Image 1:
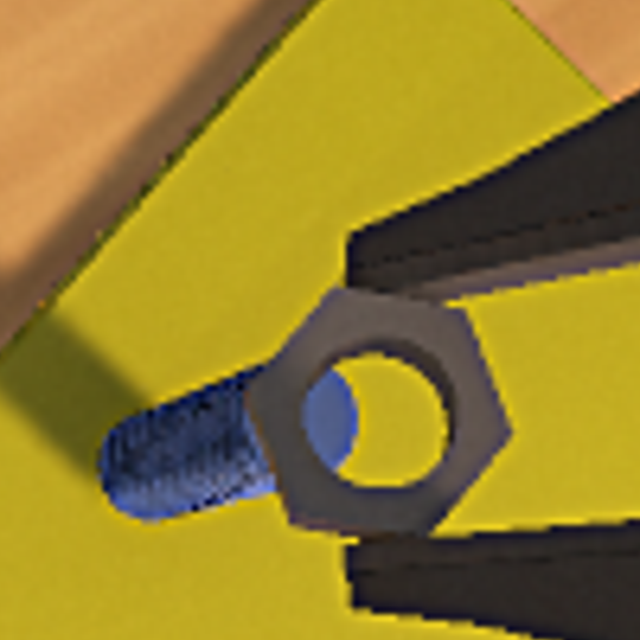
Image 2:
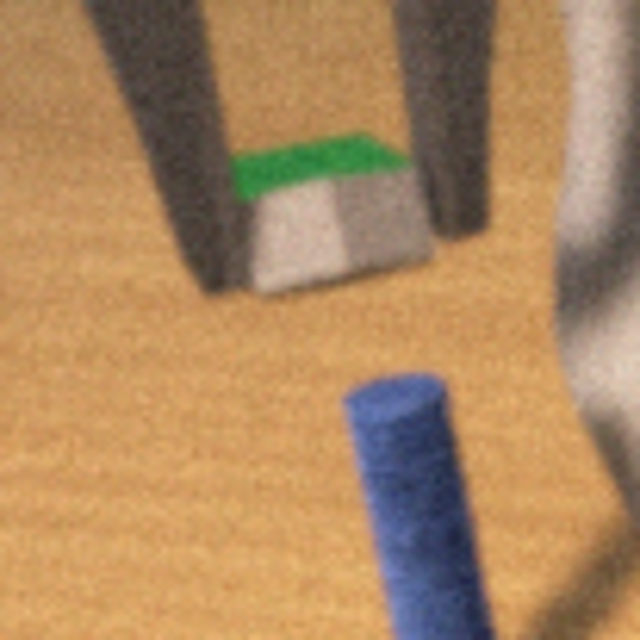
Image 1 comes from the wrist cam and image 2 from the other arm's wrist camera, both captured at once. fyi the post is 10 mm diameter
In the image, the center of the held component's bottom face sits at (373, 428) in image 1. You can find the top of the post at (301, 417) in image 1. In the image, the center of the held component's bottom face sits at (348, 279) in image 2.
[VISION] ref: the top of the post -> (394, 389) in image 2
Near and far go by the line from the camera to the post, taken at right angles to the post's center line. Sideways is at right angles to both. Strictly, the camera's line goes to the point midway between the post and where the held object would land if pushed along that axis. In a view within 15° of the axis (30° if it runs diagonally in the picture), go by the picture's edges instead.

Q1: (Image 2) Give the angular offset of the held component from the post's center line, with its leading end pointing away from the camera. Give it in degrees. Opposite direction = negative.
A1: -19

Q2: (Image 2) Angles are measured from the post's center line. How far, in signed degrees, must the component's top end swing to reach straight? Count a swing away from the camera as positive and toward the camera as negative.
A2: -19°

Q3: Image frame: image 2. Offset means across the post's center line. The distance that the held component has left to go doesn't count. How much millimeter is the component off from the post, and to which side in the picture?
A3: 2.0 mm to the left

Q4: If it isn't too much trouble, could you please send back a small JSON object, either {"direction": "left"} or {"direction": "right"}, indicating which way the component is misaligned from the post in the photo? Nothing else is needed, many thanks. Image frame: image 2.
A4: {"direction": "left"}

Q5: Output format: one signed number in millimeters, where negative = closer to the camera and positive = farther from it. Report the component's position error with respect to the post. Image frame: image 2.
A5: -1.2

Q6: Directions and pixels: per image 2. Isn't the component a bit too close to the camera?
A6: Yes

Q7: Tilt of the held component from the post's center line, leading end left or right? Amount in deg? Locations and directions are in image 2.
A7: Right, 3 degrees

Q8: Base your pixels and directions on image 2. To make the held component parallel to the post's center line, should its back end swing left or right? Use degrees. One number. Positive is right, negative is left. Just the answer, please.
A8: 3
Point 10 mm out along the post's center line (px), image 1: (352, 400)
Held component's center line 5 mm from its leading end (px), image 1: (377, 418)
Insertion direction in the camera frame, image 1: [-0.30, 0.02, 0.95]
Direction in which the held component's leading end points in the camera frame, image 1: [0.03, 0.04, 1.00]
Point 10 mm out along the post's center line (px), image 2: (374, 291)
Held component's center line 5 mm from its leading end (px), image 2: (334, 227)
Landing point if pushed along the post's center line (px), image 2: (373, 397)
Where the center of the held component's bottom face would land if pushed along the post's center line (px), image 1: (311, 446)
